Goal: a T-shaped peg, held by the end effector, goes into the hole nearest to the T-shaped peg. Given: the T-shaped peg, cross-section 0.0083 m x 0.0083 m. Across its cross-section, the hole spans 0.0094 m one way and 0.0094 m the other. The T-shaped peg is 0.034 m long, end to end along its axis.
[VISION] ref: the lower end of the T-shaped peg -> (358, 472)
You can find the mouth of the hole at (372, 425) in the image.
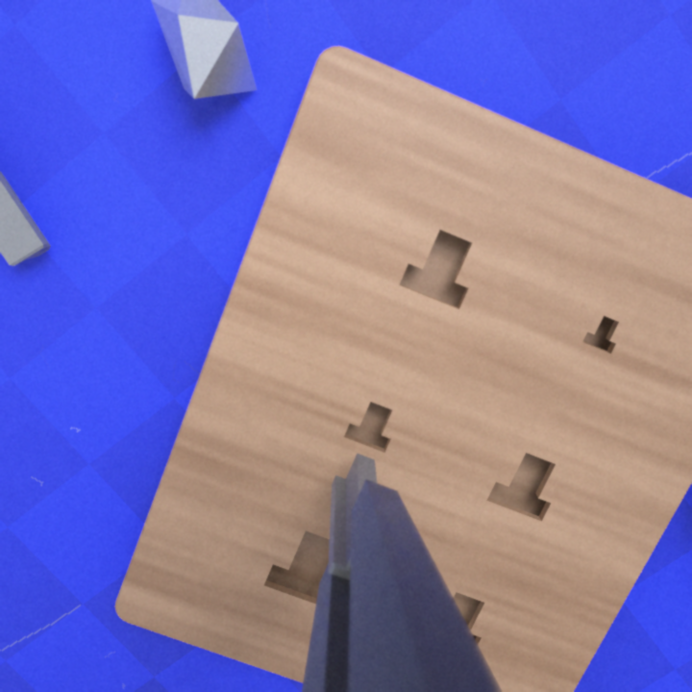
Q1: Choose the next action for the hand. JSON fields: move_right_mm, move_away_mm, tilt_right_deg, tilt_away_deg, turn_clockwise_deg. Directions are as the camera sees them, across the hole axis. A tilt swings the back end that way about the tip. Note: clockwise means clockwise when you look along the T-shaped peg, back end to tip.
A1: {"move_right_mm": 3.8, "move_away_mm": -7.6, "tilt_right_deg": 0, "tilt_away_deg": 0, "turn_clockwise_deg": 0}
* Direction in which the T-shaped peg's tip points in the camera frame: [0.00, -0.24, 0.97]
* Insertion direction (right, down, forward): [0.00, -0.24, 0.97]
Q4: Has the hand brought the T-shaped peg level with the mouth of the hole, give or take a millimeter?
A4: No
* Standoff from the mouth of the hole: 6.5 mm
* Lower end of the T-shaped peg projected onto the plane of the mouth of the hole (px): (357, 460)
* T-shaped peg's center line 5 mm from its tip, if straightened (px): (358, 483)
